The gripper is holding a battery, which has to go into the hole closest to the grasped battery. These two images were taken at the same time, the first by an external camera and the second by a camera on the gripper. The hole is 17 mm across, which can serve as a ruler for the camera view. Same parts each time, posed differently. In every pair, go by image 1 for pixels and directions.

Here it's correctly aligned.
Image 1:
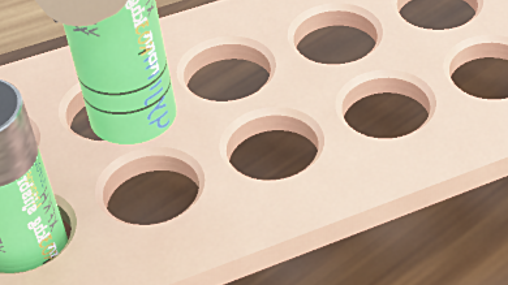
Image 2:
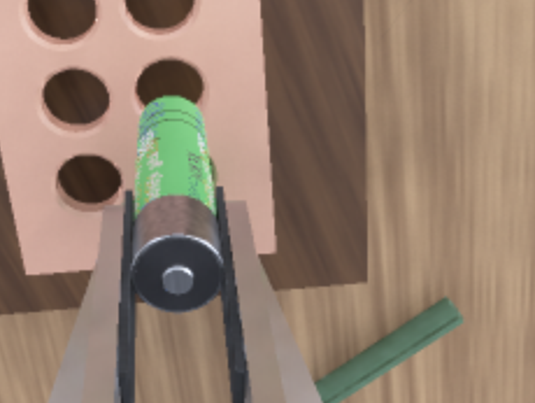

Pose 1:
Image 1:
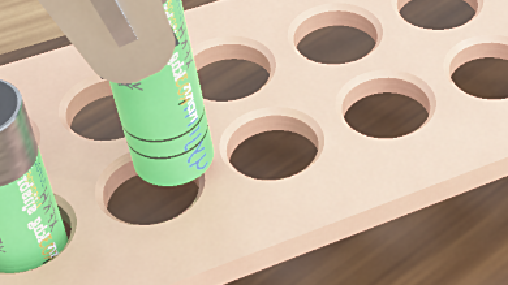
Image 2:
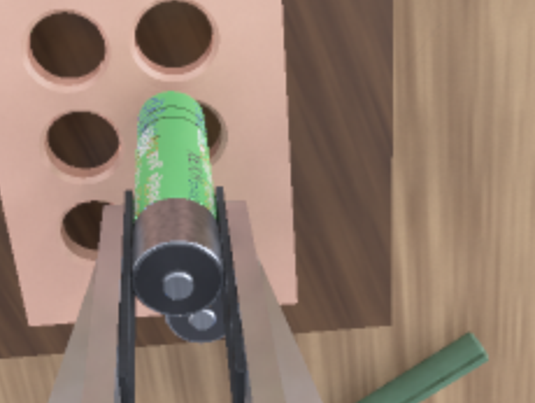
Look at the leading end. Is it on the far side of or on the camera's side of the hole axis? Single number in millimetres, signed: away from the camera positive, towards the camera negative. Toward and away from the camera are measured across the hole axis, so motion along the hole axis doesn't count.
3.5

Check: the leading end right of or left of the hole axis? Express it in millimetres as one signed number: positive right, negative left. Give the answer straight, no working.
5.1

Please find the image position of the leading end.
(174, 158)

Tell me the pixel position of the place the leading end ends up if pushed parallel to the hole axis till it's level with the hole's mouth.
(175, 165)

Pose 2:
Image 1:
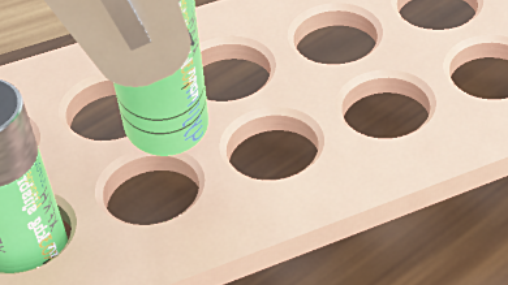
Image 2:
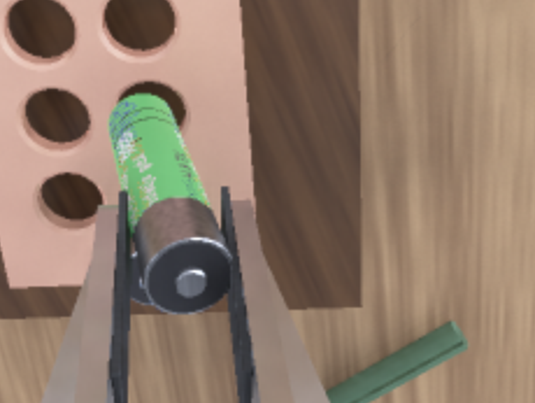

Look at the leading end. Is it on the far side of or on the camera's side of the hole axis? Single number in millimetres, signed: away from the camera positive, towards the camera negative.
1.4

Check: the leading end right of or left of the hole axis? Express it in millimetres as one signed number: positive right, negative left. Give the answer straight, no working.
5.1

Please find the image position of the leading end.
(166, 121)

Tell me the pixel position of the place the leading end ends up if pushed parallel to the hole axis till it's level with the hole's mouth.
(177, 173)

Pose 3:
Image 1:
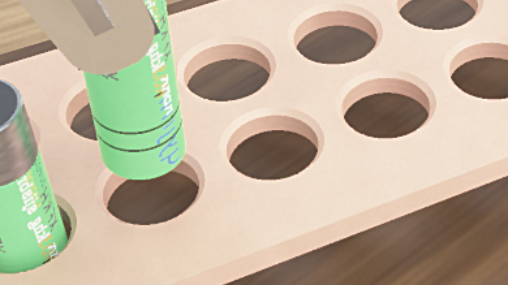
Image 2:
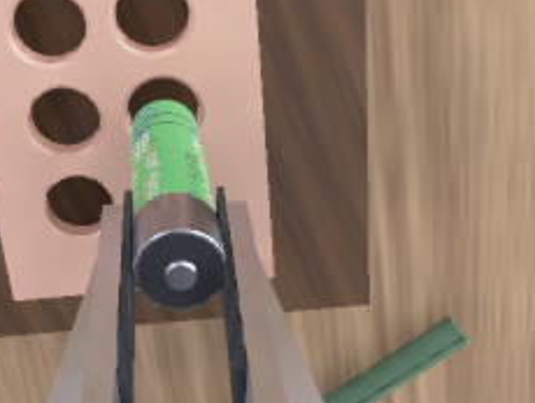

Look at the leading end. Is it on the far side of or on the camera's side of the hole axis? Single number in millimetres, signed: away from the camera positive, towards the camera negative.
-0.2

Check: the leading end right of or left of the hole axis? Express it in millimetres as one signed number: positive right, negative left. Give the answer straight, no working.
0.3

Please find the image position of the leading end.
(143, 150)

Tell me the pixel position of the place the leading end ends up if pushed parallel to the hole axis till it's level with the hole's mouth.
(152, 185)
